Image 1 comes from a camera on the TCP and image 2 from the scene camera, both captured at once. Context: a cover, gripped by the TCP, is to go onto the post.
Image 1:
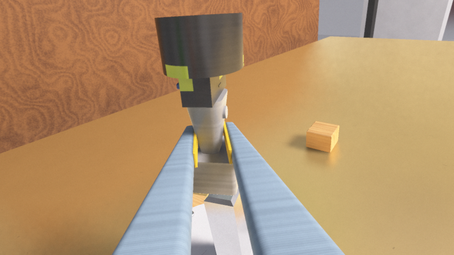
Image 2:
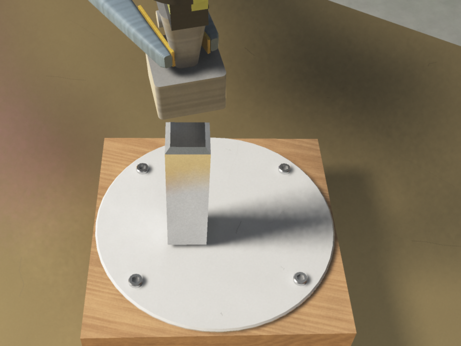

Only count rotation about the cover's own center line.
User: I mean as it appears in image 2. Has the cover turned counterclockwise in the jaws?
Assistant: No
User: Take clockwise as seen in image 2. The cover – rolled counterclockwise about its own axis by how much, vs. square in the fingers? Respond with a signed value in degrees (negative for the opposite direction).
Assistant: -15.1
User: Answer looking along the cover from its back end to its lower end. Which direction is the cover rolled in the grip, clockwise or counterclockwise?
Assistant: Clockwise
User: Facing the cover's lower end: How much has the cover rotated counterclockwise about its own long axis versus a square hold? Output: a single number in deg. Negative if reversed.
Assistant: +15.1
